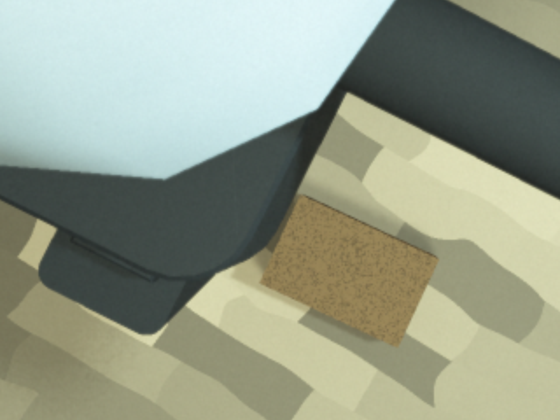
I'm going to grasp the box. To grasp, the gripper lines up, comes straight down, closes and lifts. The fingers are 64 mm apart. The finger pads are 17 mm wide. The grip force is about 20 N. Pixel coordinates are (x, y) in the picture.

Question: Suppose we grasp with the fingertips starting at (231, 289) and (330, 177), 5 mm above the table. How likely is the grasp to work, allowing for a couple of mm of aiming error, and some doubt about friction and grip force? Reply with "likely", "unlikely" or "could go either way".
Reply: could go either way
